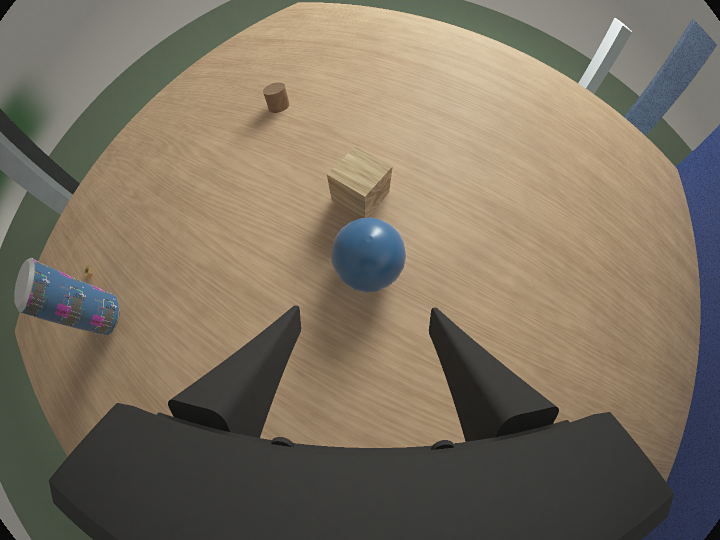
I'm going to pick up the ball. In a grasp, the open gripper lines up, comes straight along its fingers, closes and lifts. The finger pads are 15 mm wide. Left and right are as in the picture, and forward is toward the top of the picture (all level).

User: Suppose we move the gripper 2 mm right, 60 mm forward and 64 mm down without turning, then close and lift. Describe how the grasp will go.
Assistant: It's held firmly, and lifts cleanly.

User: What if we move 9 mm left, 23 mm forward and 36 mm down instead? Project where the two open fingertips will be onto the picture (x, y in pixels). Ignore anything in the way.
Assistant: [301, 291] and [402, 293]

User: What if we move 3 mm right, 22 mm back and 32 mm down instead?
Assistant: [315, 359] and [423, 361]
